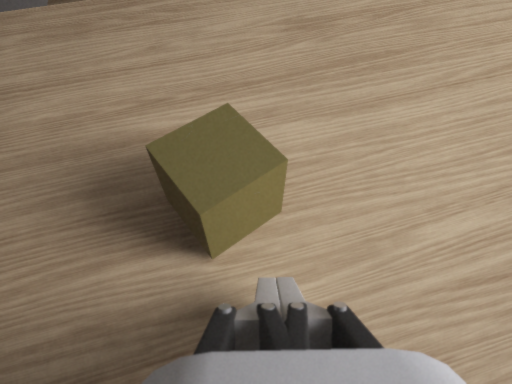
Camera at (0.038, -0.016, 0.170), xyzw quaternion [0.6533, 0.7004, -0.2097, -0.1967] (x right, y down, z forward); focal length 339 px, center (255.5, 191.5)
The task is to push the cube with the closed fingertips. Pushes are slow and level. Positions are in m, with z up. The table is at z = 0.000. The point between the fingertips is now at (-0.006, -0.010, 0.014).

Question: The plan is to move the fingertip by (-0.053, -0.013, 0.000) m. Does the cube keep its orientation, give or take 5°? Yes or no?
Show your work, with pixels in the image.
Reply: The push goes from (275, 301) to (255, 201).
In the image, it goes mostly up.
The center of mass is at (220, 181). Projected to the push's height, it's at (221, 192).
The push's line passes right of the center of mass.
Pushing up, right of the center of mass, turns it counterclockwise.
Answer: No
